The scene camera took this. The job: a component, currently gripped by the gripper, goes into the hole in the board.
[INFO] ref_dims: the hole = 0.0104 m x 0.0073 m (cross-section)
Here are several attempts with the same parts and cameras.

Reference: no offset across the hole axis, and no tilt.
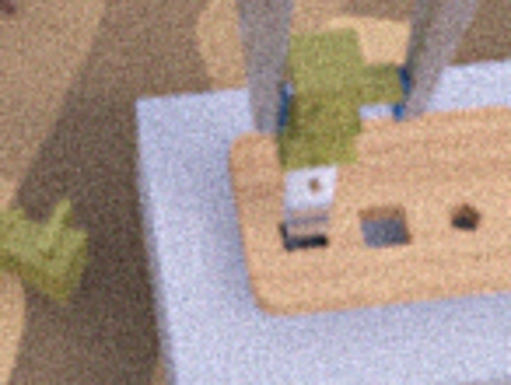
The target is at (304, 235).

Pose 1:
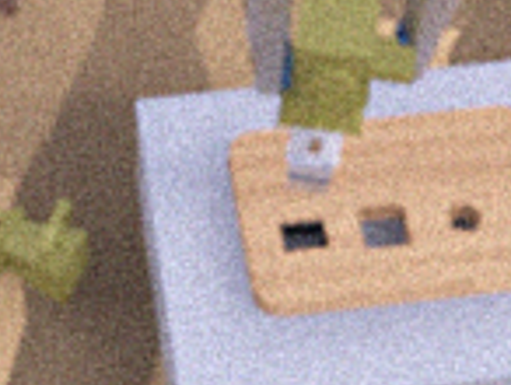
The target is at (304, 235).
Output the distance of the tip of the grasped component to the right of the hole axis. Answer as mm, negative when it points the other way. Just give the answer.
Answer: -0.9

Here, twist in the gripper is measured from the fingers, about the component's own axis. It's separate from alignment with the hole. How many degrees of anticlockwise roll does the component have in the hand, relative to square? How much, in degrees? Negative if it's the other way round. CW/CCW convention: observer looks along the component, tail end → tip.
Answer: -16

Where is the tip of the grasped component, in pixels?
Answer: (307, 180)

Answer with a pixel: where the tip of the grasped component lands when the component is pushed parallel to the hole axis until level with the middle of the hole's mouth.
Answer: (299, 239)

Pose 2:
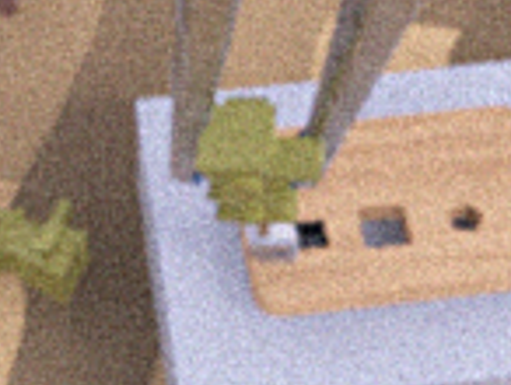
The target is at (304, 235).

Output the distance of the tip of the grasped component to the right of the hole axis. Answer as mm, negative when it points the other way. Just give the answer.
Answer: -6.1

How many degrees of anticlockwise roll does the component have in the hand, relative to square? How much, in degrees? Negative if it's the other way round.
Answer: -8

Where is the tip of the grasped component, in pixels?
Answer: (277, 251)

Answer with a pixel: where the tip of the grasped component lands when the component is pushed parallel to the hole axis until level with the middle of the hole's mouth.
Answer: (276, 255)

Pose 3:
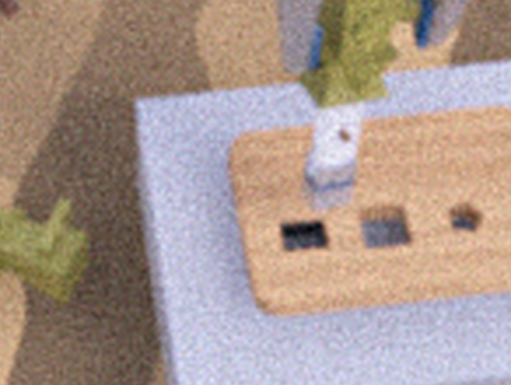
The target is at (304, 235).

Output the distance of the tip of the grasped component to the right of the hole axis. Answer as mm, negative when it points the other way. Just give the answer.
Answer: 3.9

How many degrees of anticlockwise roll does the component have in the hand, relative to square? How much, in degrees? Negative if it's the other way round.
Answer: 9

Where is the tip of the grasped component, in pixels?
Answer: (325, 200)

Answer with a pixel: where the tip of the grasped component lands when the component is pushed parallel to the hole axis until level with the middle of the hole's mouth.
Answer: (320, 235)

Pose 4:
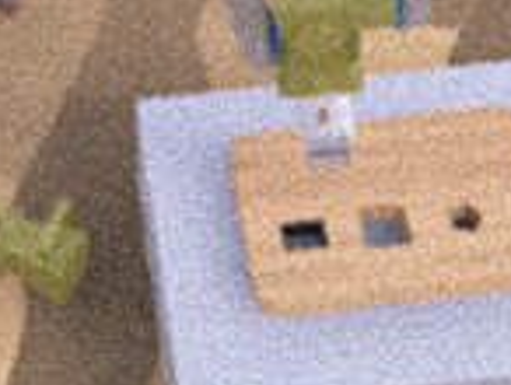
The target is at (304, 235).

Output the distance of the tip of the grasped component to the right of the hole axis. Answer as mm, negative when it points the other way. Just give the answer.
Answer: 3.6

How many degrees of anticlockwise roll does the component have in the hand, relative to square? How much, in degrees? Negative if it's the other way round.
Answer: -14

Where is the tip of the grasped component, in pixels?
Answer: (330, 157)

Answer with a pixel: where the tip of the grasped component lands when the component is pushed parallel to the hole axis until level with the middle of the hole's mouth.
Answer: (320, 224)

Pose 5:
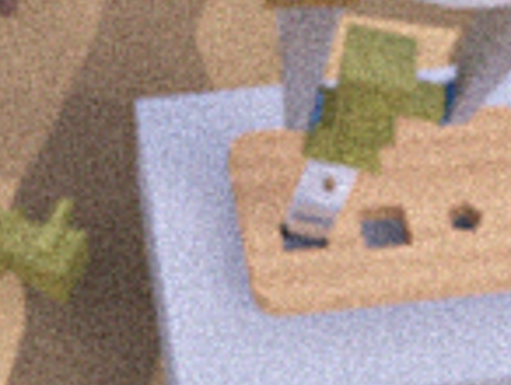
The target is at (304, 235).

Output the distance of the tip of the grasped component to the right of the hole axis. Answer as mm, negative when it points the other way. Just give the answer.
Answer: 0.5

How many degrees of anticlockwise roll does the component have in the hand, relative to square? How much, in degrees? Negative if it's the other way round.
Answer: -11

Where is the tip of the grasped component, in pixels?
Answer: (307, 224)

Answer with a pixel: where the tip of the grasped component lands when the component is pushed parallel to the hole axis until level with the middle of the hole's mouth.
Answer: (305, 240)

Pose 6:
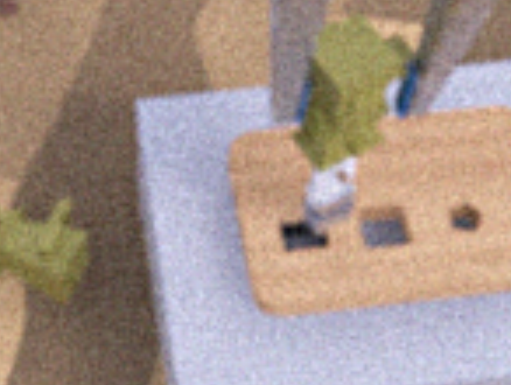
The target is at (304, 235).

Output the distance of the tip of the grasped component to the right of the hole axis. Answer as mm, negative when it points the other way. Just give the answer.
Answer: 4.7

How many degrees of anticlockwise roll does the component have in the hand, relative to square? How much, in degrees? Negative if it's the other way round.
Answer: 23

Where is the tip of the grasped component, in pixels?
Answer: (326, 217)

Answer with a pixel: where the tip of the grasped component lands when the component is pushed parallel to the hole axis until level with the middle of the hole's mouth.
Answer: (323, 233)
